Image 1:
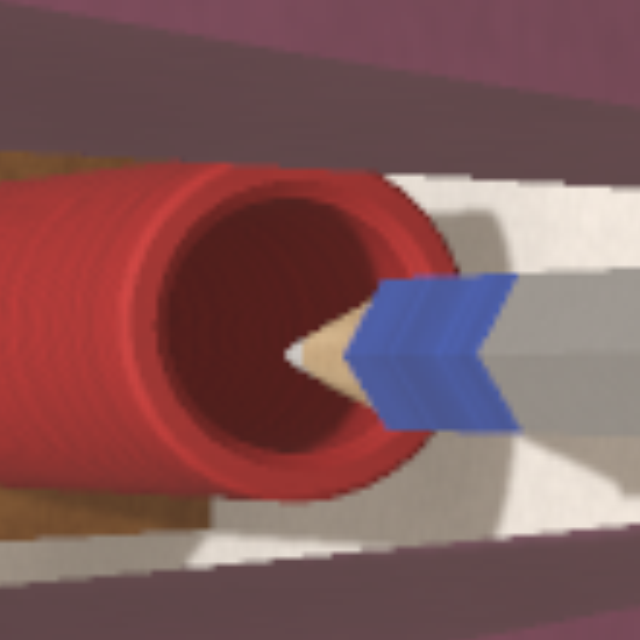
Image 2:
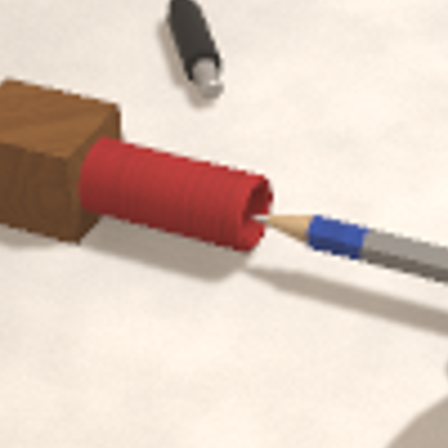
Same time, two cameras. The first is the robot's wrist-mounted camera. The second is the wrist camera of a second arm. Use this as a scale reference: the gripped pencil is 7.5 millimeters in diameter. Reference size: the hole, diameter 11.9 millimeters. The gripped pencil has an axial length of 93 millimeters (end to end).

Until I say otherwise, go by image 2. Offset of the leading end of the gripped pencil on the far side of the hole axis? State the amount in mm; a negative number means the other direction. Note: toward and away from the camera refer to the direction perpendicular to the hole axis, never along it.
-1
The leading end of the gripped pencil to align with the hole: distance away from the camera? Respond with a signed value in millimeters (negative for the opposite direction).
1
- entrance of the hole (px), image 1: (304, 325)
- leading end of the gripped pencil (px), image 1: (293, 355)
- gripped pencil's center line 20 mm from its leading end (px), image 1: (503, 353)
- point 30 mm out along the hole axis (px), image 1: (638, 314)
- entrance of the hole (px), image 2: (256, 215)
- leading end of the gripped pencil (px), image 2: (254, 216)
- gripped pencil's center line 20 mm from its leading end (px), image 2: (343, 239)
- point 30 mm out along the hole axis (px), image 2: (391, 249)
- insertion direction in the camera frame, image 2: [-0.91, -0.24, 0.34]
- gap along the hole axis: 0 mm
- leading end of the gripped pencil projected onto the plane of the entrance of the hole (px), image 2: (253, 216)
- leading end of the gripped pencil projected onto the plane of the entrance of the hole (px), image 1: (292, 355)
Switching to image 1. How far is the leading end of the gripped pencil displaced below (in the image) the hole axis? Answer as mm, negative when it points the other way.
1
